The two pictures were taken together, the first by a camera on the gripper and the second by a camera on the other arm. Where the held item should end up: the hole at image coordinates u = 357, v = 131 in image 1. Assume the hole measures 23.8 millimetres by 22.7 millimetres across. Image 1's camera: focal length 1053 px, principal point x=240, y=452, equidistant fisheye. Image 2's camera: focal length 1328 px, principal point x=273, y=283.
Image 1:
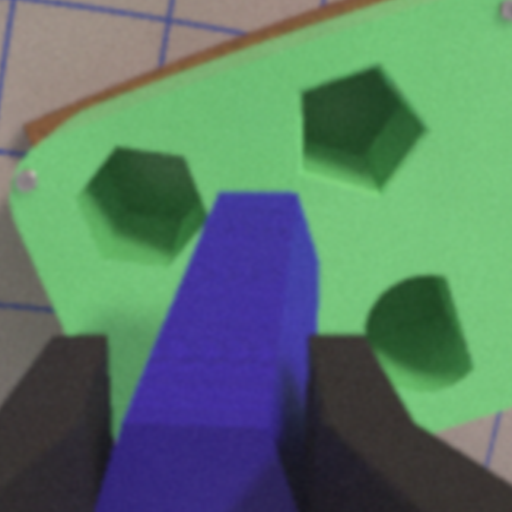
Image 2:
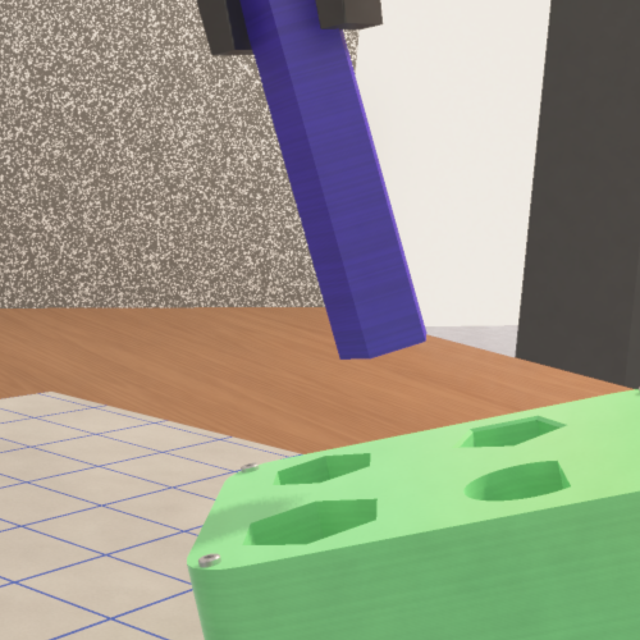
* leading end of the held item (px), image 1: x=257, y=242
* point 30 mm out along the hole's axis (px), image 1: x=373, y=161
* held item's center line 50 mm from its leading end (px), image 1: x=230, y=361
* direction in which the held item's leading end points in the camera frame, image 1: [0.08, -0.47, 0.88]
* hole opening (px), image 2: x=508, y=432
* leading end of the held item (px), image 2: x=387, y=347
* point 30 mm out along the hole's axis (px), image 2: x=480, y=300
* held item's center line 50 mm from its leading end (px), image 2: x=324, y=123
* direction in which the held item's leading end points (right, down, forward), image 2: [0.27, 0.96, 0.08]
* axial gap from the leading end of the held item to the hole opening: 2.53 cm
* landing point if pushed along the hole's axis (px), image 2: x=411, y=459
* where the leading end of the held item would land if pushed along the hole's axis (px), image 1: x=259, y=207

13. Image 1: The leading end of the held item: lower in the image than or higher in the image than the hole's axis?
lower

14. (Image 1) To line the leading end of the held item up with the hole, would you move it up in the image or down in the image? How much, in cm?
up, 1.47 cm

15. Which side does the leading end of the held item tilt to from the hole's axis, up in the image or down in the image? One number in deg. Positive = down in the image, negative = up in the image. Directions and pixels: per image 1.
-1

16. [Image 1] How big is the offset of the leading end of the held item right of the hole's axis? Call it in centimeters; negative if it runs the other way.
-1.78

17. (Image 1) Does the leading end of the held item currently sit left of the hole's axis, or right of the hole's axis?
left

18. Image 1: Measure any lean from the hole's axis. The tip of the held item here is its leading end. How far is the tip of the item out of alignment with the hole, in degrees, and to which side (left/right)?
3 degrees, right

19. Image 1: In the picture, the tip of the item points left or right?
right

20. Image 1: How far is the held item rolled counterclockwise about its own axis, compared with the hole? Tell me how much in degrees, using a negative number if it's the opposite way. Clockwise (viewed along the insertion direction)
-21

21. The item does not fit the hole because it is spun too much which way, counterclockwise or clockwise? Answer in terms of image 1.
clockwise

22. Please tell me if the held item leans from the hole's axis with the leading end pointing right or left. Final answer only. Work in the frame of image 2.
right

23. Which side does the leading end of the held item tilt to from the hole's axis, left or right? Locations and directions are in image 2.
right
